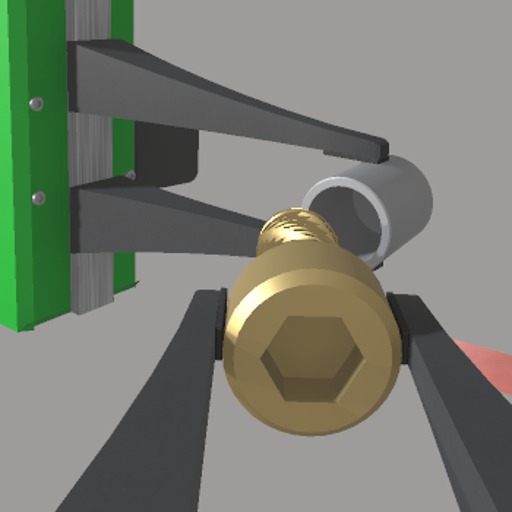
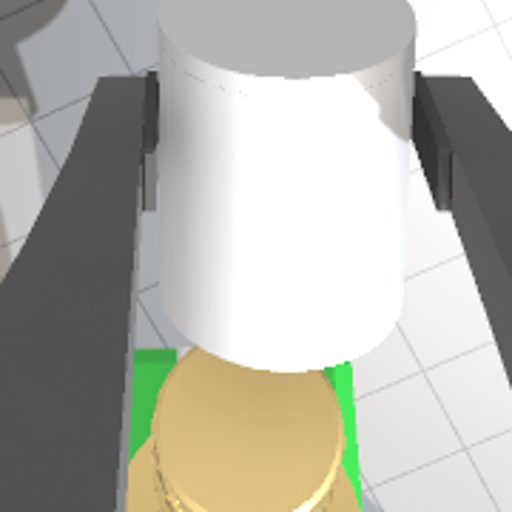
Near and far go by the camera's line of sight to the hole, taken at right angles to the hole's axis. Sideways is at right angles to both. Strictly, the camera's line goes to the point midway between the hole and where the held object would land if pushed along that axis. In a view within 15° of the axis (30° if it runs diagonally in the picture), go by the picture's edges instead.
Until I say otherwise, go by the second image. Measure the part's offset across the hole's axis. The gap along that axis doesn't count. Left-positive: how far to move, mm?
-3 mm
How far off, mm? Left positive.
3 mm
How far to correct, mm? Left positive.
-3 mm
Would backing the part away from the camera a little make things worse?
No
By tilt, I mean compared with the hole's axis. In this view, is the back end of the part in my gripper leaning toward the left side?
Yes
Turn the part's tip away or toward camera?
away
